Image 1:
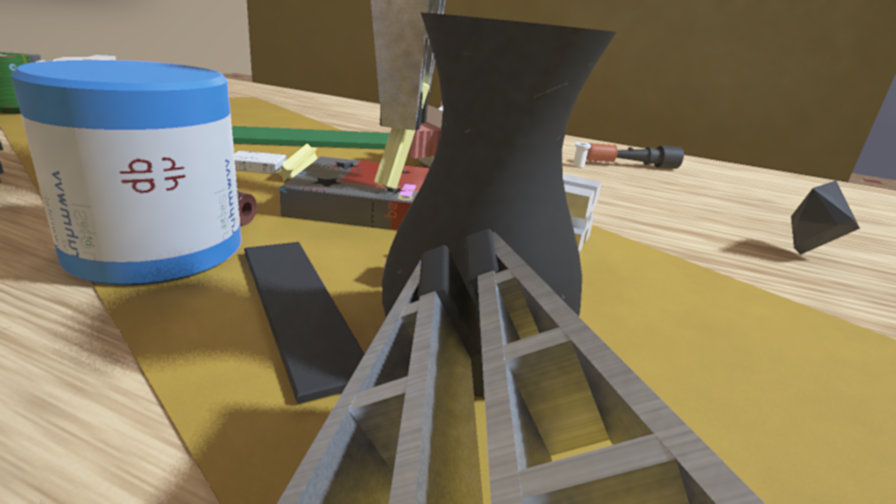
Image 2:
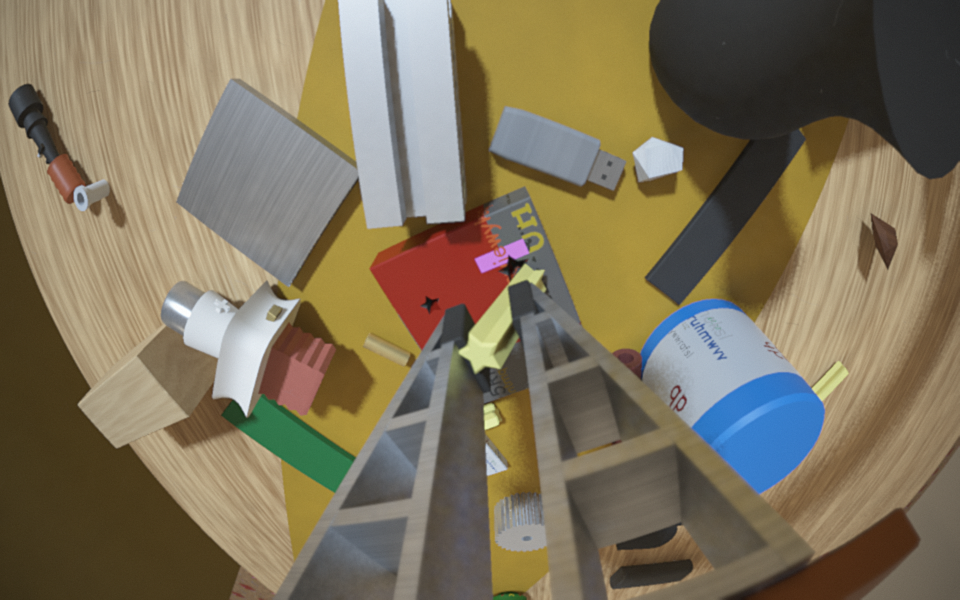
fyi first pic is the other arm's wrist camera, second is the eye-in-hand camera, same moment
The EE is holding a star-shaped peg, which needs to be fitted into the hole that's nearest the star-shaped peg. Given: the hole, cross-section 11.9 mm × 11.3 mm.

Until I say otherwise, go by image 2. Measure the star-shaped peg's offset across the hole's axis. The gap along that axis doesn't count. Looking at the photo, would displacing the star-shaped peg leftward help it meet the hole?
Yes
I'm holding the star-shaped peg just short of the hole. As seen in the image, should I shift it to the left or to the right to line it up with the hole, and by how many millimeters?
To the left, 5.0 mm
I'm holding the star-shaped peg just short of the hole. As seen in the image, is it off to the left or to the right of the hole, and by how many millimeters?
To the right, 5.0 mm
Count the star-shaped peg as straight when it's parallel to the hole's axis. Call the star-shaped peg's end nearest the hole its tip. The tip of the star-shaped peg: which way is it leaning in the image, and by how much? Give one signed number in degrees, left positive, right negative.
-19°
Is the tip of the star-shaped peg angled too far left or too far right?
Too far right
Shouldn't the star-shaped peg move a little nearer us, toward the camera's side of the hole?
Yes
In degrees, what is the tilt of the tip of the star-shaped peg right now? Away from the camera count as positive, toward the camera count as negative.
+10°
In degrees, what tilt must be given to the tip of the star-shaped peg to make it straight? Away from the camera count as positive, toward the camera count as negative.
-10°
